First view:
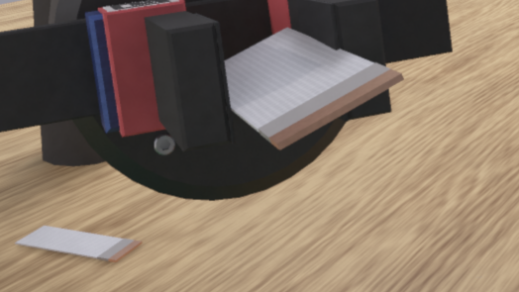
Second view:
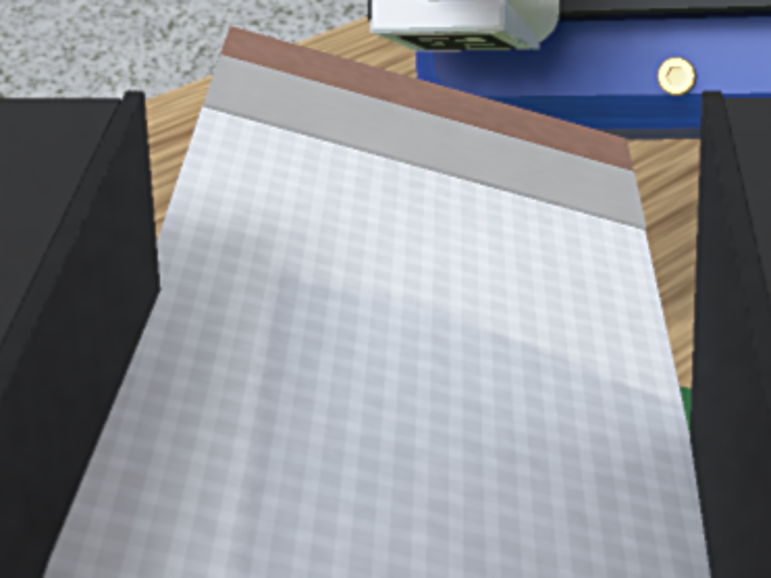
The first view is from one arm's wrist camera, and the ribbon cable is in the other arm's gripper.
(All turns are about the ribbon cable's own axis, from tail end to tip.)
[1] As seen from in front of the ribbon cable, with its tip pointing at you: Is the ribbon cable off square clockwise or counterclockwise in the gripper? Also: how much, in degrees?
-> 18° counterclockwise
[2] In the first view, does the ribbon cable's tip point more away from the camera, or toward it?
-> Toward
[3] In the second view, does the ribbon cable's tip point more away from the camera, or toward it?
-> Away
